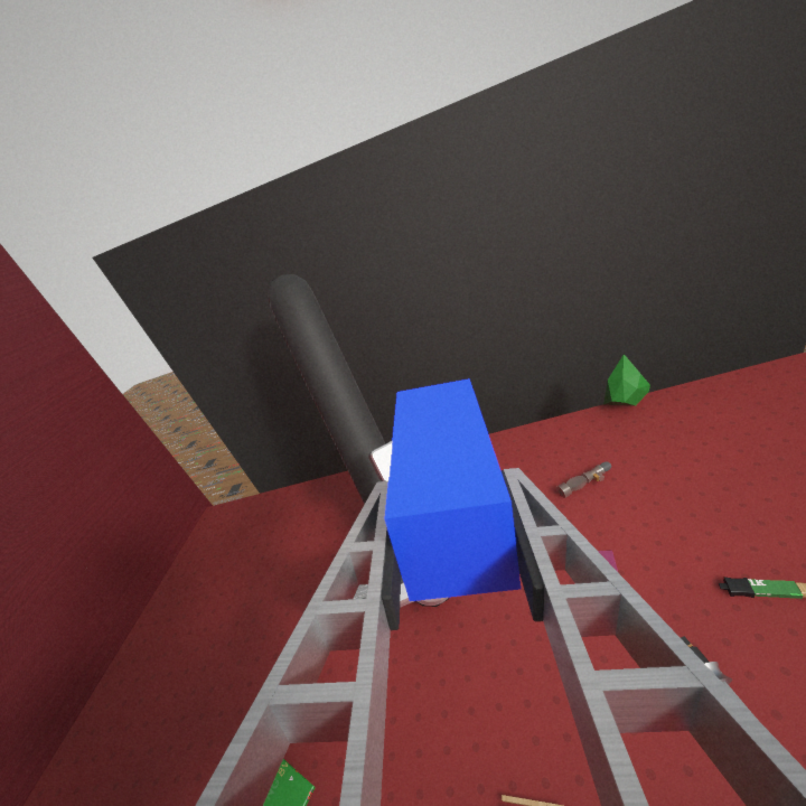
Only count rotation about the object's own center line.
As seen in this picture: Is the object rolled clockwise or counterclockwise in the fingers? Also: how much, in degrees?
counterclockwise, 3.4°
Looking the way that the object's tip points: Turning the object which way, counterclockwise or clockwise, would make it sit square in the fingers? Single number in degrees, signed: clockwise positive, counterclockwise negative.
3.4
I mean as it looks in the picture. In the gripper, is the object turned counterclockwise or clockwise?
counterclockwise
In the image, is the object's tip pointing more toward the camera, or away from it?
away
